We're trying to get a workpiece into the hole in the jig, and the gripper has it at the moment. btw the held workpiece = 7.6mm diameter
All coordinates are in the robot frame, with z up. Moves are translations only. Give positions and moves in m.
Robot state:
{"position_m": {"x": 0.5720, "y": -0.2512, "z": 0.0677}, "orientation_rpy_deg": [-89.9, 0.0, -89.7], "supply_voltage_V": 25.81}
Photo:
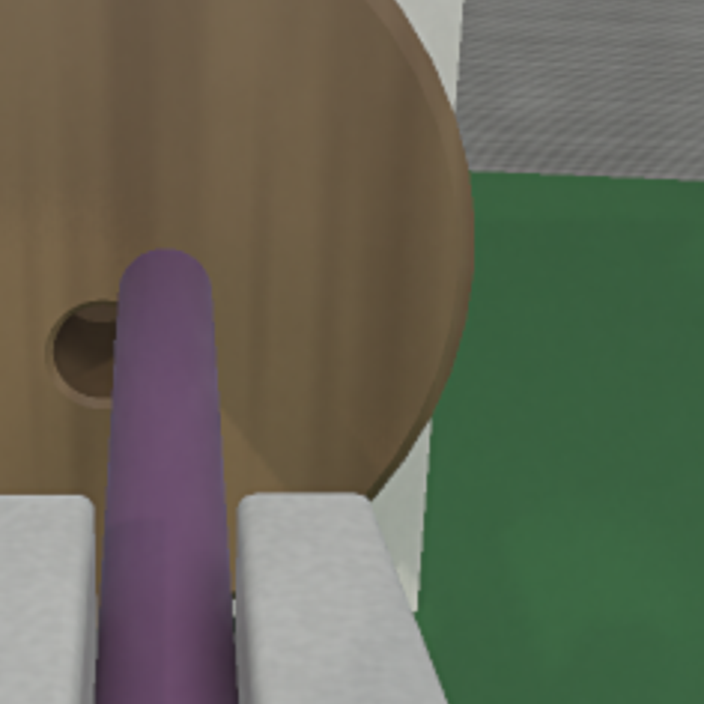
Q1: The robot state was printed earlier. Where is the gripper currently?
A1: {"x": 0.5720, "y": -0.2512, "z": 0.0677}
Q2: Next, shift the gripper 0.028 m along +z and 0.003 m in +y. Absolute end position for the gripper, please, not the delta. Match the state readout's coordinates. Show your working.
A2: Now at {"x": 0.5720, "y": -0.2512, "z": 0.0677}
Move by {"x": 0.0000, "y": 0.0030, "z": 0.0280}
x: 0.5720 + 0.0000 = 0.5720
y: -0.2512 + 0.0030 = -0.2482
z: 0.0677 + 0.0280 = 0.0957
Final answer: {"x": 0.5720, "y": -0.2482, "z": 0.0957}
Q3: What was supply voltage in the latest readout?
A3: 25.81 V
